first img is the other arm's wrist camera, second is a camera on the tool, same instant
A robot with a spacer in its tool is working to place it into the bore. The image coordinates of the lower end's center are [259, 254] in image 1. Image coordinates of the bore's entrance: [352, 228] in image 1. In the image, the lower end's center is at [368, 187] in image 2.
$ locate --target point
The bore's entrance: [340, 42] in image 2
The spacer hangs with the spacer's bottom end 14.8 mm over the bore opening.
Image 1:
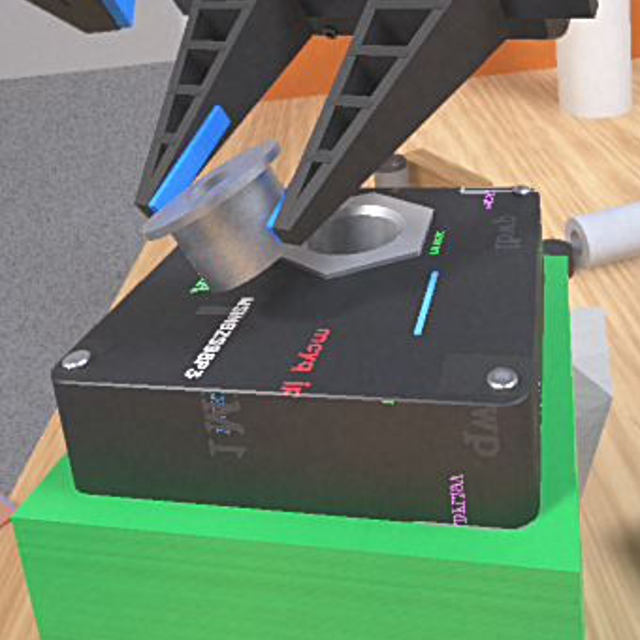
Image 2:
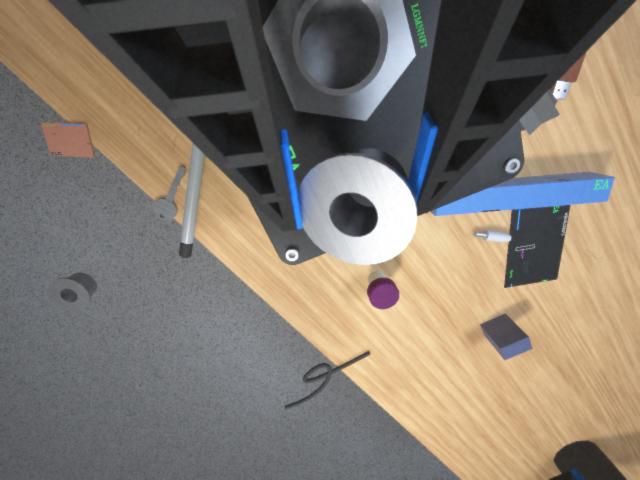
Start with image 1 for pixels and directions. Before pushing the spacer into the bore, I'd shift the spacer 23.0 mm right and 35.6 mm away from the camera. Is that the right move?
No. Tilt the spacer's upper end 25° right and 8° toward the camera, pivoting on its lower end. Then make that move, and guide it straight in.
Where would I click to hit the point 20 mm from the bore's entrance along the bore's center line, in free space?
[344, 160]
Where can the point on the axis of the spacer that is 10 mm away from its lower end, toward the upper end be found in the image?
[234, 217]
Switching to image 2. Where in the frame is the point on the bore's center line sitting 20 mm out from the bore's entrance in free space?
[349, 26]
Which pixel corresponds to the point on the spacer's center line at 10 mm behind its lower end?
[361, 201]
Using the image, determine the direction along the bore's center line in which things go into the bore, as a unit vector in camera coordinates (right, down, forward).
[-0.06, -0.40, 0.91]
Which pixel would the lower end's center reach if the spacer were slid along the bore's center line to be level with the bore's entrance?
[360, 177]
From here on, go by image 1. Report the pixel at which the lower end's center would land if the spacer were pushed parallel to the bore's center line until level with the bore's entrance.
[268, 314]
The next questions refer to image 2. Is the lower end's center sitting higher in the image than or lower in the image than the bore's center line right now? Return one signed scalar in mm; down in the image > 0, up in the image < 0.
+41.5
